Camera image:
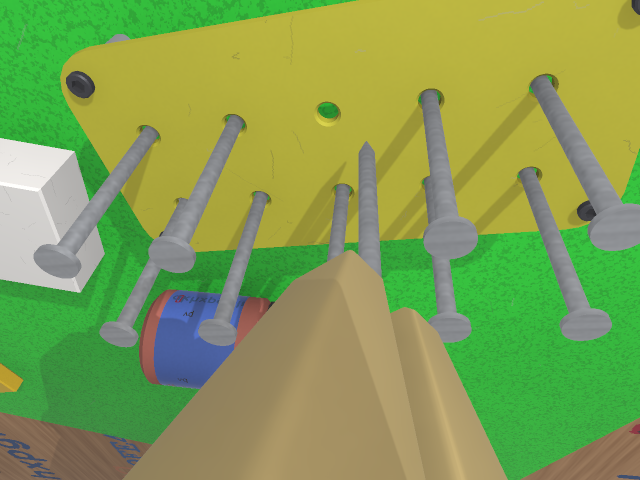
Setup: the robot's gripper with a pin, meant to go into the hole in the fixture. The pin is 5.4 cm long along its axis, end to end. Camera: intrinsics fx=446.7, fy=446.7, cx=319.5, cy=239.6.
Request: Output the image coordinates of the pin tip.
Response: (366, 142)
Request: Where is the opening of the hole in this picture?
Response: (327, 114)
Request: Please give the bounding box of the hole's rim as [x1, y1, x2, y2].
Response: [316, 104, 338, 124]
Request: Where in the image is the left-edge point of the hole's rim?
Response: (316, 113)
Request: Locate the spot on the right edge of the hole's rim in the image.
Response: (338, 115)
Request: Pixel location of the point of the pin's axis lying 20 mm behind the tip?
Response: (368, 208)
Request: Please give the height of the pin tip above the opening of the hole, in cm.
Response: 0.4 cm
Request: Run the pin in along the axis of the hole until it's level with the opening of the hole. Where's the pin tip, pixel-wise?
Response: (367, 130)
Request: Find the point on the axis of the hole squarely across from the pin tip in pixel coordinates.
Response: (325, 125)
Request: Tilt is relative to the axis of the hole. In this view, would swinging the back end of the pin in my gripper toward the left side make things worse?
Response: No
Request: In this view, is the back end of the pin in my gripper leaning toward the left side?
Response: No
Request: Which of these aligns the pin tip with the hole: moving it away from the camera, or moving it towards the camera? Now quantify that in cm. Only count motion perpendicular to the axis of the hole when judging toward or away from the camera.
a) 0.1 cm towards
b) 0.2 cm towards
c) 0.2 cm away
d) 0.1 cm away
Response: b
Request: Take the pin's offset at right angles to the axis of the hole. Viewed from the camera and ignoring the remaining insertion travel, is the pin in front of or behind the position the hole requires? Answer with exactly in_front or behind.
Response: behind
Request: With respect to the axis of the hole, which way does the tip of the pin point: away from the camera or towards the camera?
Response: away
